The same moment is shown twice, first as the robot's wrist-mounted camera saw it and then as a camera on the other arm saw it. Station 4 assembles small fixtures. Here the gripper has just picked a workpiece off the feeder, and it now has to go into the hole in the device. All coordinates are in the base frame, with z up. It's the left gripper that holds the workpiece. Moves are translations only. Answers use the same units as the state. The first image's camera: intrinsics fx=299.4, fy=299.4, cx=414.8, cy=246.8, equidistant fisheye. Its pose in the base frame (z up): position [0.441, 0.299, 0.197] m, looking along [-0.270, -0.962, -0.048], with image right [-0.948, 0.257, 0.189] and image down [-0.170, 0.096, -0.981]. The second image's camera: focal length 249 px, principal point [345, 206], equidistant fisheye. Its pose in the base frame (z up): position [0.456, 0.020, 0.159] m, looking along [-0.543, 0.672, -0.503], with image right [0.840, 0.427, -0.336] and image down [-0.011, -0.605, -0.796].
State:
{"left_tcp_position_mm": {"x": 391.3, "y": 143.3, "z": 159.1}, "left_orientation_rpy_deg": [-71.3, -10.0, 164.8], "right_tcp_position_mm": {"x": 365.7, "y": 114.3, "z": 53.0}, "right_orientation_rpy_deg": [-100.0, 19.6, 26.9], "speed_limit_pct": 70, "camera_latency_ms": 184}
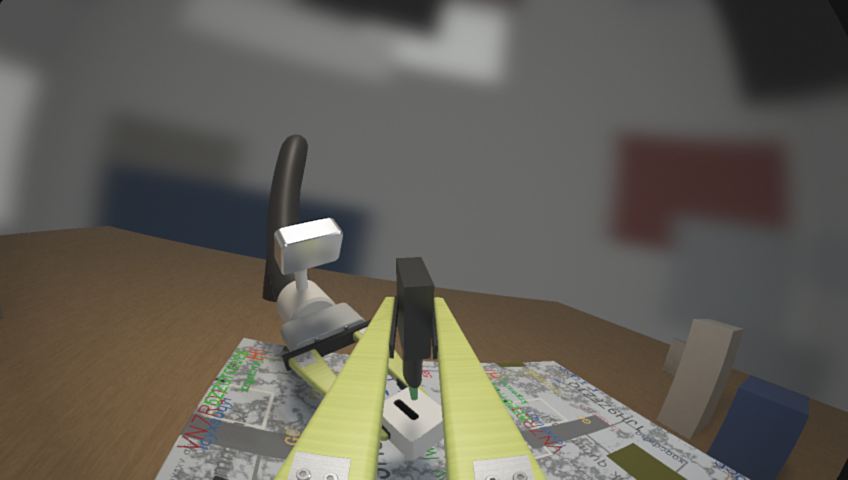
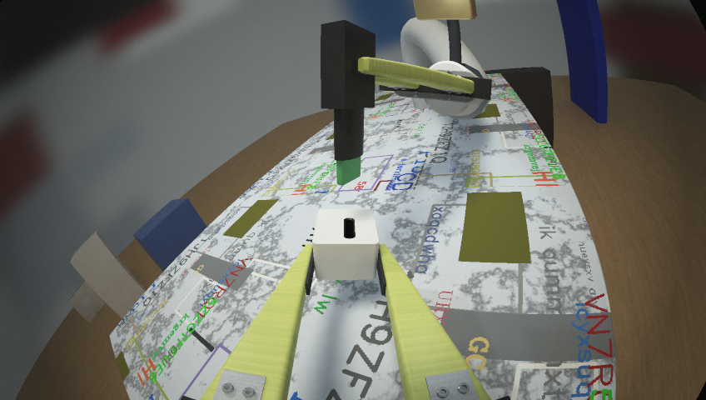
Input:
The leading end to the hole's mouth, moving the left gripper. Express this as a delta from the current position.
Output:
{"x": -3.9, "y": -12.9, "z": -26.7}
